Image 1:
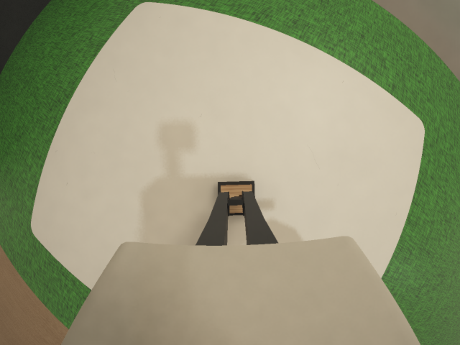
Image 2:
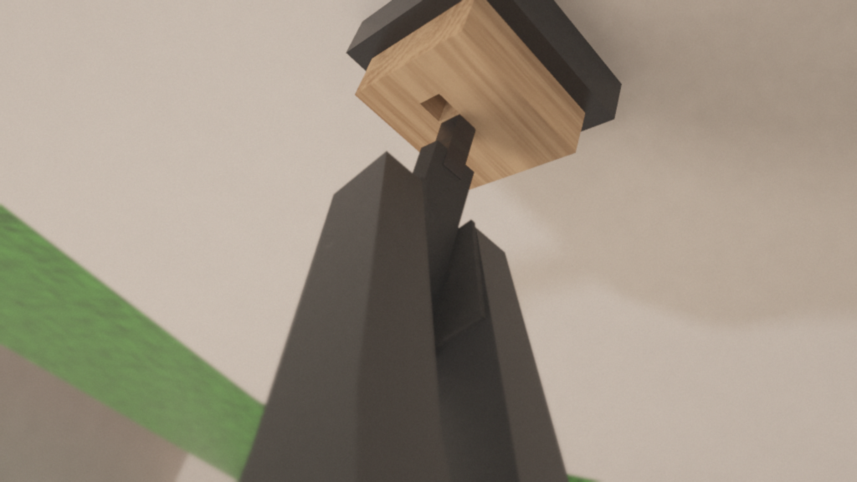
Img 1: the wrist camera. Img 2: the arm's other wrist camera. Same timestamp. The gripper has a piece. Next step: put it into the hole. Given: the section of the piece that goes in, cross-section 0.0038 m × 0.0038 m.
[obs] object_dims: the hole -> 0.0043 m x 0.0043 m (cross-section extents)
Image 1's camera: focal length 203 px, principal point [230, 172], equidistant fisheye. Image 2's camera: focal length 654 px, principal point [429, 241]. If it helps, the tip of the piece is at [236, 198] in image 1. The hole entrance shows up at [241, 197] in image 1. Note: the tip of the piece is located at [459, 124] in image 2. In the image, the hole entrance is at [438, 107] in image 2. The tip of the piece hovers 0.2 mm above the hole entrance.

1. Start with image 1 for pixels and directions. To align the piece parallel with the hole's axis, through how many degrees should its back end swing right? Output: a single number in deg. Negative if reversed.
2
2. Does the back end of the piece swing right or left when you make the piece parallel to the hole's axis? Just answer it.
Right
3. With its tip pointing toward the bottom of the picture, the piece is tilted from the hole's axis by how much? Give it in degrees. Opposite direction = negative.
-1
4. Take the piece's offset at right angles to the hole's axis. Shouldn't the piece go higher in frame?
Yes
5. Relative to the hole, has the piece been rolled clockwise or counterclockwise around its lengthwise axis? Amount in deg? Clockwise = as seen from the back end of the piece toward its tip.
0°
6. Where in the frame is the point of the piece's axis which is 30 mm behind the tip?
[235, 201]
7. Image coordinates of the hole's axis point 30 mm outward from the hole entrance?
[242, 199]
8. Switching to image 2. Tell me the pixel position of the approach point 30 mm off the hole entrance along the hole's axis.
[372, 277]
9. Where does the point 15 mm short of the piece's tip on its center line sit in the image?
[434, 203]
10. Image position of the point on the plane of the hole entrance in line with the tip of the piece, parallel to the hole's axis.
[459, 123]
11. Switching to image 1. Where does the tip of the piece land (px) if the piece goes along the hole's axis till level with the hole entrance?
[236, 198]
